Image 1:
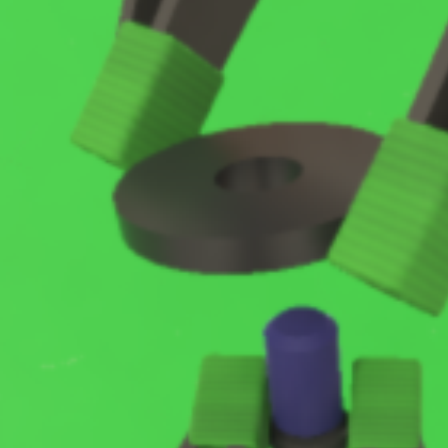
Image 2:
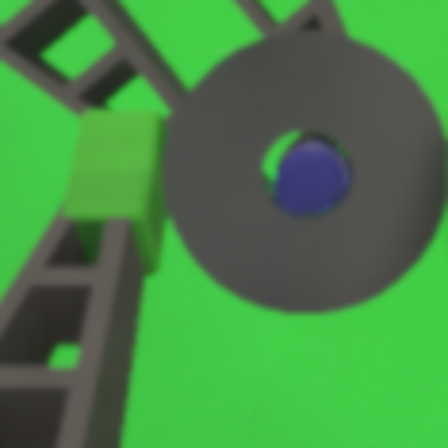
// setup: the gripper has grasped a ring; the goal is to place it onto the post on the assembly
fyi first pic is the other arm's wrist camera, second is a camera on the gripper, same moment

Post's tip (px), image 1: (299, 320)
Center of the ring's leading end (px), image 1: (263, 208)
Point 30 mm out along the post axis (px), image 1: (281, 117)
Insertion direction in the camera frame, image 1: [0.05, 0.77, 0.64]
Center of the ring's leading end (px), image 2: (306, 170)
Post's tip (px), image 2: (309, 186)
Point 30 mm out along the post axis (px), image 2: (299, 211)
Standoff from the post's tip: 1.9 cm
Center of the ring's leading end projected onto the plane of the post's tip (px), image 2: (312, 159)
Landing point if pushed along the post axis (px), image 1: (277, 332)
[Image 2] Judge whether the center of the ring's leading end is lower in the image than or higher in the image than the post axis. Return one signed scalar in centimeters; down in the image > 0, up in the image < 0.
-0.4
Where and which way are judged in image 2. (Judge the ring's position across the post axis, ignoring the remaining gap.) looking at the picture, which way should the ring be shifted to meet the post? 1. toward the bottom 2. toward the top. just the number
1
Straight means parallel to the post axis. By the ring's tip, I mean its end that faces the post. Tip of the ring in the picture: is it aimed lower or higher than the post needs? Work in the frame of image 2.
higher
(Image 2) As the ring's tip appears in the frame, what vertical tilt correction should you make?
Tip tilted down
